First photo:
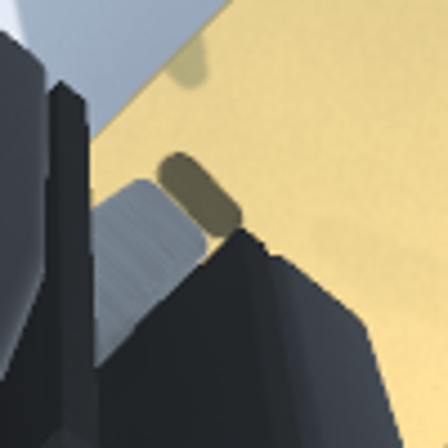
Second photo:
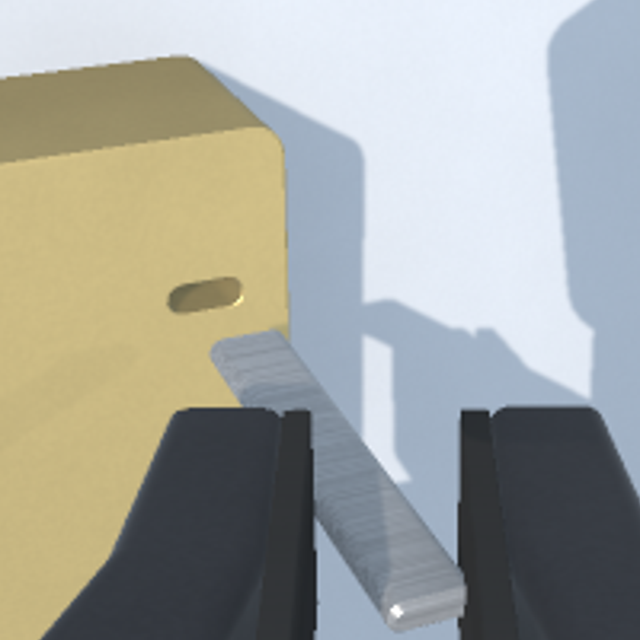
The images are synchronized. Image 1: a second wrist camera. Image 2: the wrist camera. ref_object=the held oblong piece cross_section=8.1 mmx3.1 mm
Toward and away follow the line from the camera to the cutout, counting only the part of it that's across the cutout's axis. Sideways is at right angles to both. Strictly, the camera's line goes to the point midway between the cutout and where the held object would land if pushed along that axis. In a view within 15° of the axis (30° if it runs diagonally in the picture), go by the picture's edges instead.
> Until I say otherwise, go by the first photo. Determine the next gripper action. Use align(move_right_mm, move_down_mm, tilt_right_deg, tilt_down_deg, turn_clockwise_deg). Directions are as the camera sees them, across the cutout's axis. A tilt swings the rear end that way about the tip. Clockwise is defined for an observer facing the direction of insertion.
align(0.1, 0.0, -2, 1, 0)
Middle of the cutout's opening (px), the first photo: (199, 195)
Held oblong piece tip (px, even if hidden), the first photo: (166, 221)
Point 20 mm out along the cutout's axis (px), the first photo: (147, 237)
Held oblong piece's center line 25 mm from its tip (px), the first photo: (99, 276)
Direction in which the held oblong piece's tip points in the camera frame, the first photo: [0.23, -0.15, 0.96]
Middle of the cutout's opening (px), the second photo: (206, 296)
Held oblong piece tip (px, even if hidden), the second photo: (245, 345)
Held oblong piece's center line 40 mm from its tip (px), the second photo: (403, 568)
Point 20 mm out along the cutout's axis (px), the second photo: (270, 379)
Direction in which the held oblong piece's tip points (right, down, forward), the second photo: [-0.39, -0.53, 0.75]
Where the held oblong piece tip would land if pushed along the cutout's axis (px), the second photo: (206, 295)
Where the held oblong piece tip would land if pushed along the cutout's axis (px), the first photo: (197, 196)
